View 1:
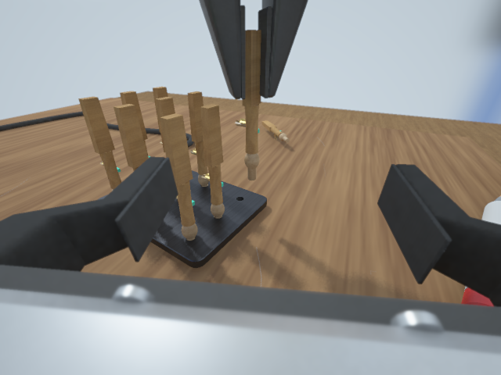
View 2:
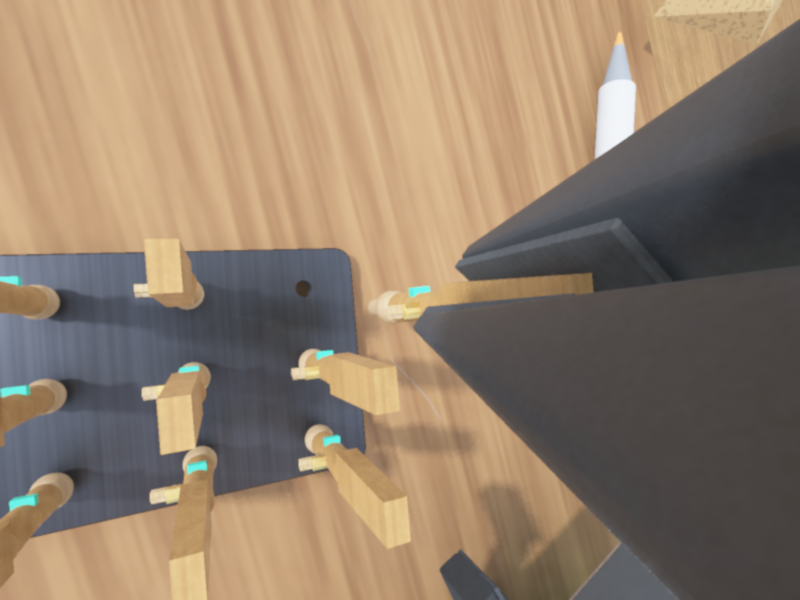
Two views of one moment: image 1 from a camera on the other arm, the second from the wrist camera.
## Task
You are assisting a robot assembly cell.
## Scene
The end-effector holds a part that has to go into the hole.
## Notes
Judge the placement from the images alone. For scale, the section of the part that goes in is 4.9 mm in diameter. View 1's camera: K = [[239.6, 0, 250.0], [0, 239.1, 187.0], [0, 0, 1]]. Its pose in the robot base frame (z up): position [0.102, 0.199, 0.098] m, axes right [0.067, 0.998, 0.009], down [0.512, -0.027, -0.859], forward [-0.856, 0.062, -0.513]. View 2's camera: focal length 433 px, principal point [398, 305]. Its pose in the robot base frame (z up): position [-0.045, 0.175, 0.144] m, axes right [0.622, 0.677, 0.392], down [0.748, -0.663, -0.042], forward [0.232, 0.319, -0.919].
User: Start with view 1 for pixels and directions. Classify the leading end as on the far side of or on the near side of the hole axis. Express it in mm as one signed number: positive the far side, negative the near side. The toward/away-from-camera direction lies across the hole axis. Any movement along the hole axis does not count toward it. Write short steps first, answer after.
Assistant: Leading end at [252, 178], hole at [240, 198]
Gap along the axis ≈ 24.1 mm
Pushed straight in, it lands at [251, 211]
Its miss has a component of 13.1 px to the near side
Scale that way ≈ 0.87 px/mm
Offset = 13.1 / 0.87 = 15.1 mm
Answer: -15.1

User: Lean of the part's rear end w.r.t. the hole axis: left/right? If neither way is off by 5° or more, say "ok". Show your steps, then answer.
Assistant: Leading end at [252, 178]
50 mm back along its center line: [251, 87]
If it were straight, that would be at [253, 86]
The difference has a component of 1.7 px left
At about 2.11 px/mm, that's 1.7 / 2.11 = 0.8 mm
Its rear end leans asin(0.8 / 50) = 1° that way, so its leading end points right
Answer: ok

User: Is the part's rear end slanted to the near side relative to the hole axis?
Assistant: Yes

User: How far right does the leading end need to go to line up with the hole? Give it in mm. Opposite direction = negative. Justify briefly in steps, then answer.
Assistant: Leading end at [252, 178], hole at [240, 198]
Gap along the axis ≈ 24.1 mm
Pushed straight in, it lands at [251, 211]
Its miss has a component of 11.5 px right
Scale that way ≈ 1.51 px/mm
Offset = 11.5 / 1.51 = 7.6 mm
Answer: -7.6

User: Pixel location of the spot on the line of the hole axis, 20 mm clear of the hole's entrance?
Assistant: [239, 173]

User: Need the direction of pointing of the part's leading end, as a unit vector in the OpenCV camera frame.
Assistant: [0.01, 0.84, 0.54]

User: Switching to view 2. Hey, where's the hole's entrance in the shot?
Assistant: [303, 288]

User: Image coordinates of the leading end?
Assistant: [376, 307]

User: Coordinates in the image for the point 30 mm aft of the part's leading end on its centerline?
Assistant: [425, 307]

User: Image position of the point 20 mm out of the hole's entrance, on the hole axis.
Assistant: [317, 282]

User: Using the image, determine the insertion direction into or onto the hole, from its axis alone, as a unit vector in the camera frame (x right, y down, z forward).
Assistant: [-0.39, 0.04, 0.92]

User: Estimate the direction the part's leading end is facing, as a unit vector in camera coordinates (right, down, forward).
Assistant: [-0.40, 0.01, 0.92]

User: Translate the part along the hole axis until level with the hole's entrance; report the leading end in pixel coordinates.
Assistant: [350, 310]
